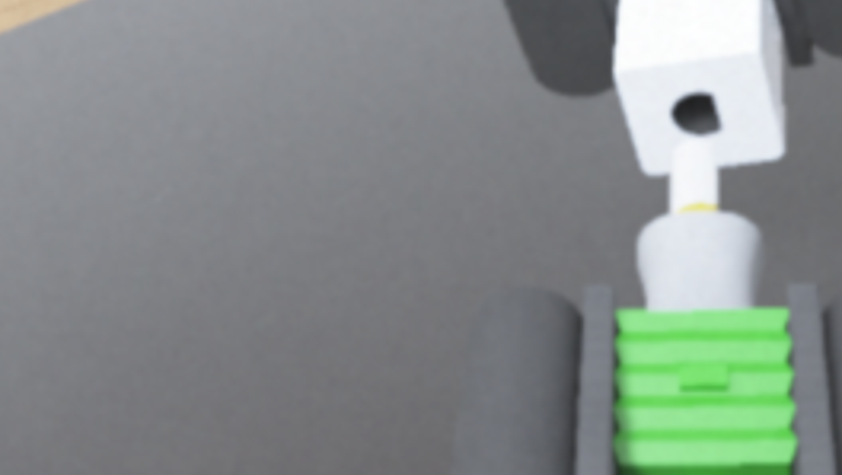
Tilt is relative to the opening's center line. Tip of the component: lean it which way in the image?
Right
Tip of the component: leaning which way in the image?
Left
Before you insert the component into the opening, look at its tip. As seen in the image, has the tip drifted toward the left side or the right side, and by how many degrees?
The left side, 2.1 degrees
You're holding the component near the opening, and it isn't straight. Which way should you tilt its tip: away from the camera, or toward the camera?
away
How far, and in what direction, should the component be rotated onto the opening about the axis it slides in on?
11.3 degrees counterclockwise
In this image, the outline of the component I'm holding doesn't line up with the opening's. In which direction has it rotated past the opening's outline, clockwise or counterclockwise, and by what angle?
Clockwise, 11.3°.
